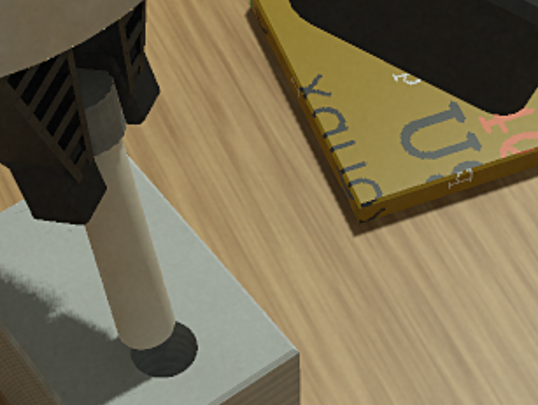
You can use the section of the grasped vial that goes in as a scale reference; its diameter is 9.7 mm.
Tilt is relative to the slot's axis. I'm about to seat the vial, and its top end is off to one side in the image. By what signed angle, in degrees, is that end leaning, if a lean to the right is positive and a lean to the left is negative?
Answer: -9°
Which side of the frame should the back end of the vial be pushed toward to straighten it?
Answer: Right
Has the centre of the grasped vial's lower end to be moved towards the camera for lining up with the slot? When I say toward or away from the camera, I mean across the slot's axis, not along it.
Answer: Yes
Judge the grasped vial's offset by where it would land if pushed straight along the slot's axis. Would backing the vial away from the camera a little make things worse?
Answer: Yes
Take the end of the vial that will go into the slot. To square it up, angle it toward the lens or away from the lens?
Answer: Away from the lens
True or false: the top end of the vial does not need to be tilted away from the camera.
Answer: True
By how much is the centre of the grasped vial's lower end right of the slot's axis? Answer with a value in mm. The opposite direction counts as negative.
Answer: -2.3
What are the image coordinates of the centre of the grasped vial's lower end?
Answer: [148, 331]
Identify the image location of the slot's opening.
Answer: [164, 348]
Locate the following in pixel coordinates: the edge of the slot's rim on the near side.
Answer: [167, 377]
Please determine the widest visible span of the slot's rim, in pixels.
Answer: 68
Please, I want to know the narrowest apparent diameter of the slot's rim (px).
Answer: 57
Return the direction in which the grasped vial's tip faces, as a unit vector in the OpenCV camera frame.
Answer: [0.19, 0.87, 0.46]
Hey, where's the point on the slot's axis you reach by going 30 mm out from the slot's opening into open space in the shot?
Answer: [153, 240]
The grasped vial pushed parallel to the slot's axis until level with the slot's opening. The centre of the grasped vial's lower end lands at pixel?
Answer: [149, 342]
